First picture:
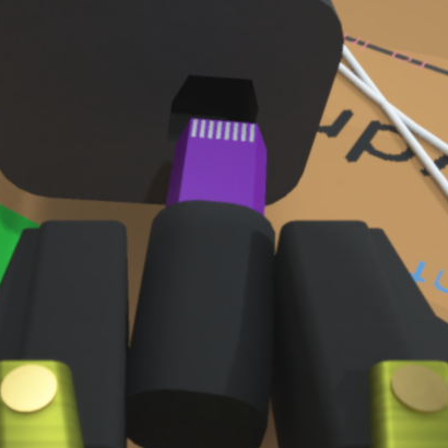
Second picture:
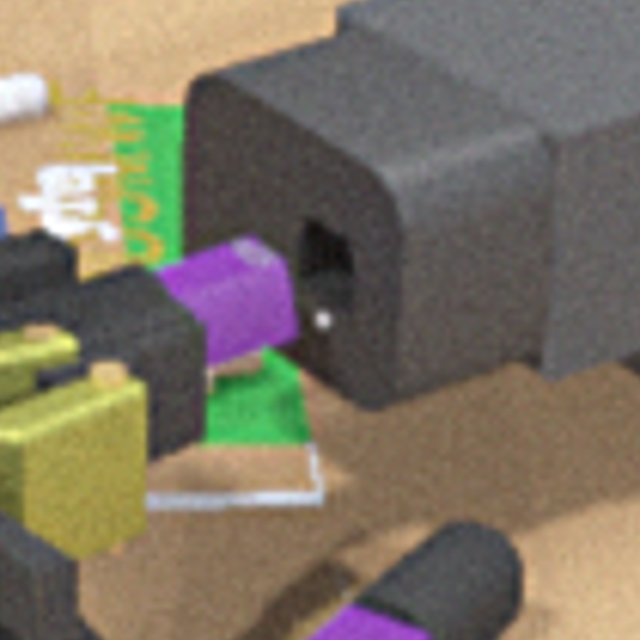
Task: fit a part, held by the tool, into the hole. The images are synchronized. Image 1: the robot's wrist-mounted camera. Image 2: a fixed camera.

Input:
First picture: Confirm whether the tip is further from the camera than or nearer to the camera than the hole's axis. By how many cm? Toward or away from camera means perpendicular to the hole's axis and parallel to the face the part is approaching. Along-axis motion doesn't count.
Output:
0.0 cm
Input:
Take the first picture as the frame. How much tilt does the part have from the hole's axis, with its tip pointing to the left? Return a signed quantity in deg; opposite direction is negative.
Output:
-9
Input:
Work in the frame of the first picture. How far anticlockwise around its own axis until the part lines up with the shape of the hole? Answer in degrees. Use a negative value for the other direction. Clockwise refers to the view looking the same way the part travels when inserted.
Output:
-5
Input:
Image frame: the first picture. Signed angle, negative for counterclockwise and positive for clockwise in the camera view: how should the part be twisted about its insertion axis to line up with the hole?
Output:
5°
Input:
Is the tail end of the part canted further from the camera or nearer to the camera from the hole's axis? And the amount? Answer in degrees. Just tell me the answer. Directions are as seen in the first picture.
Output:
further, 3 degrees
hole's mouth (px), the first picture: [214, 112]
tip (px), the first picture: [220, 151]
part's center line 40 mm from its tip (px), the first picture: [194, 406]
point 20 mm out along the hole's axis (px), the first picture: [224, 197]
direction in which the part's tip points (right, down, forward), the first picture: [0.14, -0.79, 0.59]
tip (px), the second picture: [271, 284]
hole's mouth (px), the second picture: [326, 264]
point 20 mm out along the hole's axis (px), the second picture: [210, 302]
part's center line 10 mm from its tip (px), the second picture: [207, 305]
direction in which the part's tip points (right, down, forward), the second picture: [0.86, -0.28, 0.43]
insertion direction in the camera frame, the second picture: [0.78, -0.24, 0.57]
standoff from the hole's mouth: 1.0 cm
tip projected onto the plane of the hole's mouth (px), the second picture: [327, 265]
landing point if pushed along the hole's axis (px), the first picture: [215, 112]
